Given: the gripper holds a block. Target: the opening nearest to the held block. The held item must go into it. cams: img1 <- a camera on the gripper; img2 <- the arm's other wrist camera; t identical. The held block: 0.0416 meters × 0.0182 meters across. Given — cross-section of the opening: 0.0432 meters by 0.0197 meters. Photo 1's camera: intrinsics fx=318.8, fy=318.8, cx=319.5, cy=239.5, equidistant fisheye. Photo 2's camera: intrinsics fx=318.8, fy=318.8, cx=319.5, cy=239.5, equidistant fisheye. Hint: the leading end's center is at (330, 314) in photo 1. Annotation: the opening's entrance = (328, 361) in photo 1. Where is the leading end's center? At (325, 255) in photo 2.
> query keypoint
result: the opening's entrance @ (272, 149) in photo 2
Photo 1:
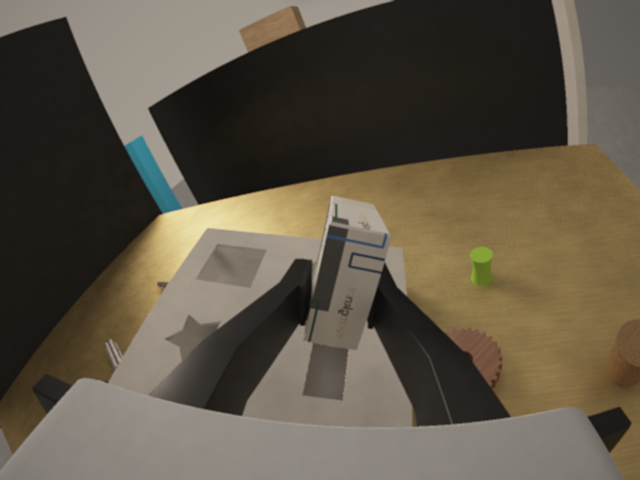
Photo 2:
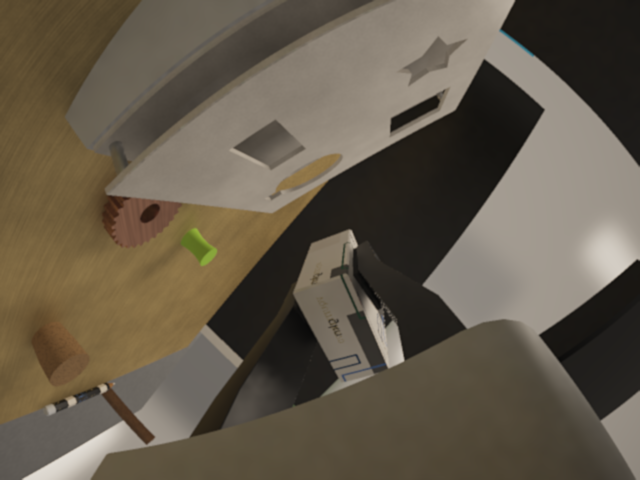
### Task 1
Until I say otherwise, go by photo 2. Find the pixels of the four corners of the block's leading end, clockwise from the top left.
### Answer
(311, 243), (348, 229), (345, 273), (294, 290)
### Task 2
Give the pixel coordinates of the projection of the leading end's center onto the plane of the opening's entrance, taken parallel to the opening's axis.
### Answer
(265, 144)
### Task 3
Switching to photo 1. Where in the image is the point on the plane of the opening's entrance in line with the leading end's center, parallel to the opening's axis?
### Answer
(326, 374)
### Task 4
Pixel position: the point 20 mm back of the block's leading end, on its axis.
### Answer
(342, 269)
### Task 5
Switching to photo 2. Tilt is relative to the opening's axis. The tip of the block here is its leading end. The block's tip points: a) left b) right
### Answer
b
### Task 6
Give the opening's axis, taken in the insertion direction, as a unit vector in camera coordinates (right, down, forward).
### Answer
[-0.48, -0.88, 0.06]
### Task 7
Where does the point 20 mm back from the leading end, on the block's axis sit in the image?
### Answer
(346, 300)
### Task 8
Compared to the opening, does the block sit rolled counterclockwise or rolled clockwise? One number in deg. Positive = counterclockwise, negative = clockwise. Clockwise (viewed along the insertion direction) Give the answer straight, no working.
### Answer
3
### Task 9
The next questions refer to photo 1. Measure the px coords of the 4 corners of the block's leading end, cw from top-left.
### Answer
(313, 287), (350, 294), (354, 350), (305, 341)
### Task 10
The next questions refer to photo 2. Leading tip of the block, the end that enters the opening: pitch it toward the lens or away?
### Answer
Away
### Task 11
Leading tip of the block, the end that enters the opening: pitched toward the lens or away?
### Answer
Toward the lens
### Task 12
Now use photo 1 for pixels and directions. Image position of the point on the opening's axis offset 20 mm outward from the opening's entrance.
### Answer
(330, 339)
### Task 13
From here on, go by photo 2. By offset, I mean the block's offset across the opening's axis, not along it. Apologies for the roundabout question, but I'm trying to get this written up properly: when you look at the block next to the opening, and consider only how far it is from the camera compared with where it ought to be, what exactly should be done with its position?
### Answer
Move it farther from the camera
